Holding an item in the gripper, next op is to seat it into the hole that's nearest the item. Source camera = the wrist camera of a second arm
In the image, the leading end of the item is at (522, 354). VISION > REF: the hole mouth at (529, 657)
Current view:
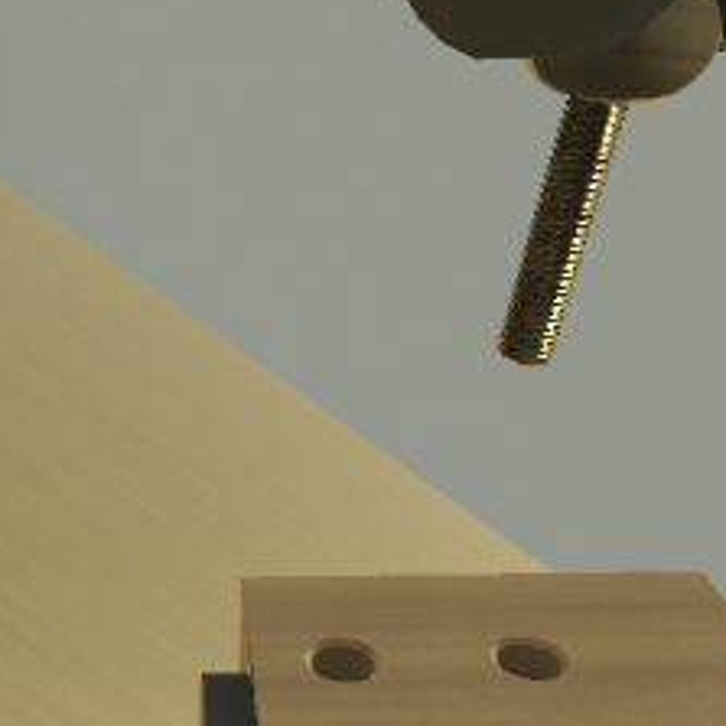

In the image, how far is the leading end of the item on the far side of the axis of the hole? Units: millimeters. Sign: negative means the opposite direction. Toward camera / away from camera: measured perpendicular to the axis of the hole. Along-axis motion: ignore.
-1.2
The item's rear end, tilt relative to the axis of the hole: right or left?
Right
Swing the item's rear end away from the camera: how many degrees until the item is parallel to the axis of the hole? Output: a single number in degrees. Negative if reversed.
7
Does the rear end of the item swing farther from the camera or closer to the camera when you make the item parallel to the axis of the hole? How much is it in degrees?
Farther, 7°
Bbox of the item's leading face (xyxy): [495, 340, 551, 368]
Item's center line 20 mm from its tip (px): (600, 87)
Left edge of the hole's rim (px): (496, 651)
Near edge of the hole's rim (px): (528, 675)
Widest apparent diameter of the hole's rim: 68 px
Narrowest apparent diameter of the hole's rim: 35 px
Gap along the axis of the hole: 25.7 mm
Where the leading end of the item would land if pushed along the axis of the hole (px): (497, 660)
